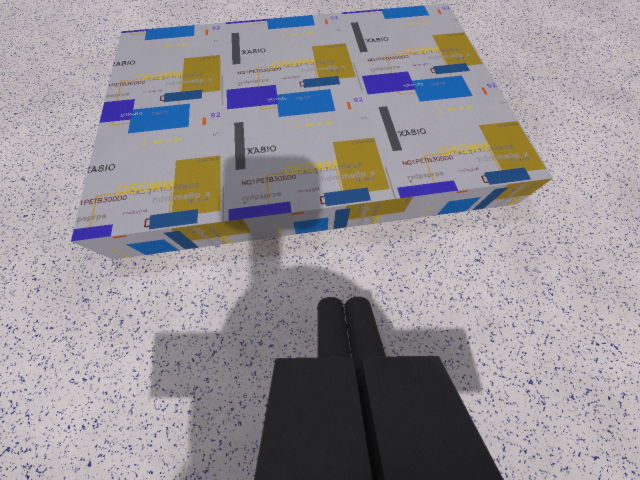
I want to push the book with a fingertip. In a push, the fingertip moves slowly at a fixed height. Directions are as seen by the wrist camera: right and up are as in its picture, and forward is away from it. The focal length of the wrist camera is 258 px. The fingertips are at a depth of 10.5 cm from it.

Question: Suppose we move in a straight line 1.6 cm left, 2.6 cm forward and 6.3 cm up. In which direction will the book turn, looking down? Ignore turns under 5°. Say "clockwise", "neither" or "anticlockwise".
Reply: neither

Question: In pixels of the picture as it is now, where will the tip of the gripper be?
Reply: (307, 167)
